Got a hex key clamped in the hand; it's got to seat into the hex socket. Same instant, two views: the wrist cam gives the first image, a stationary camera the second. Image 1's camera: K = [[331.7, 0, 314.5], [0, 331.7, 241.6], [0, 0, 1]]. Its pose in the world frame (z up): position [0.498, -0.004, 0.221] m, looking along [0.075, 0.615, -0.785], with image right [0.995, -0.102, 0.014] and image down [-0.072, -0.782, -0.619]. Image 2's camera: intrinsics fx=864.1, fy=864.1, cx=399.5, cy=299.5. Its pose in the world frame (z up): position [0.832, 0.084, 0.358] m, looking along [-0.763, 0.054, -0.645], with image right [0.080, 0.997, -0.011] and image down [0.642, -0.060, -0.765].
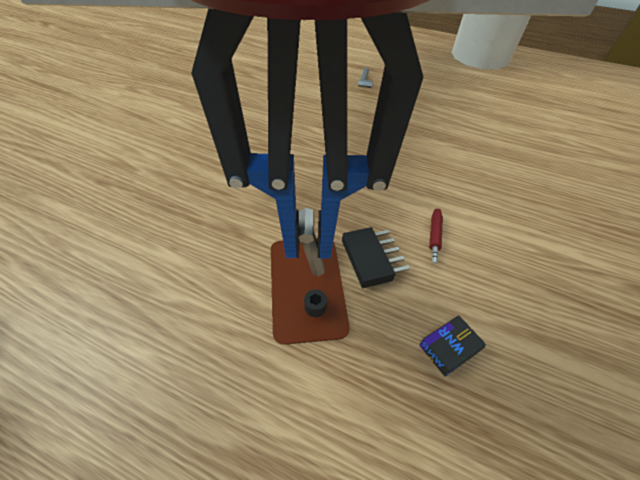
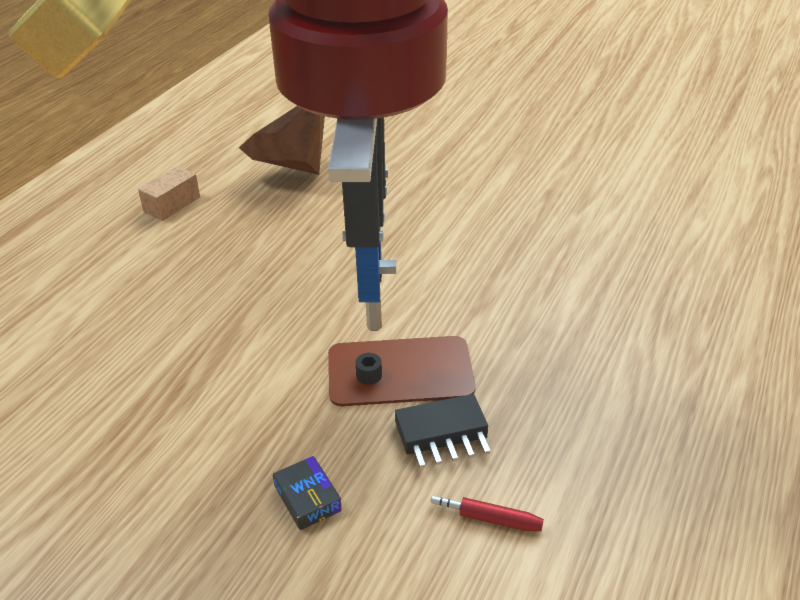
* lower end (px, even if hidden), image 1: (318, 270)
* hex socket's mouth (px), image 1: (315, 299)
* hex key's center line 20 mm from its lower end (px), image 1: (311, 249)
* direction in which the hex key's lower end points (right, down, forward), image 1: [0.17, 0.59, 0.79]
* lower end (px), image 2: (374, 328)
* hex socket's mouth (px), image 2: (368, 361)
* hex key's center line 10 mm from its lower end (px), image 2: (373, 310)
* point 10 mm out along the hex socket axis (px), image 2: (367, 347)
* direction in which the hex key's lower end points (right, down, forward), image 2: [0.03, 0.87, 0.49]
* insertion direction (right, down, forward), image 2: [0.01, 0.76, 0.64]
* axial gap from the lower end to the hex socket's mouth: 24.5 mm
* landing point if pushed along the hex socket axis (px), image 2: (375, 363)
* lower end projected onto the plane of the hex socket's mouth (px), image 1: (317, 293)
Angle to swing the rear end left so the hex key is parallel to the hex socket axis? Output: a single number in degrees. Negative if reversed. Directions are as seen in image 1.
-11
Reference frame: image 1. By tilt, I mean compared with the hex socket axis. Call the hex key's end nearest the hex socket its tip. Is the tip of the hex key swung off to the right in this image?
Yes.
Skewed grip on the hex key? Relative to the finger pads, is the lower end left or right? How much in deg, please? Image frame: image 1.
11 deg right
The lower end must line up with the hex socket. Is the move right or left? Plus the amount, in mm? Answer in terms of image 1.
1.1 mm left
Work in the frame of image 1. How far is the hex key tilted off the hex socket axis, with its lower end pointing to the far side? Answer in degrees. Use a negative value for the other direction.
+2
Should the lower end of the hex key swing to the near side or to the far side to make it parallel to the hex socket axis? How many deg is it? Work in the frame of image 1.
2 deg to the near side
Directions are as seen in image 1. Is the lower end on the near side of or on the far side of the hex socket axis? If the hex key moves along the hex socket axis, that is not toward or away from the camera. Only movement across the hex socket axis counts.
far side
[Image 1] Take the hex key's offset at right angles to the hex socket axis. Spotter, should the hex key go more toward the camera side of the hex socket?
Yes
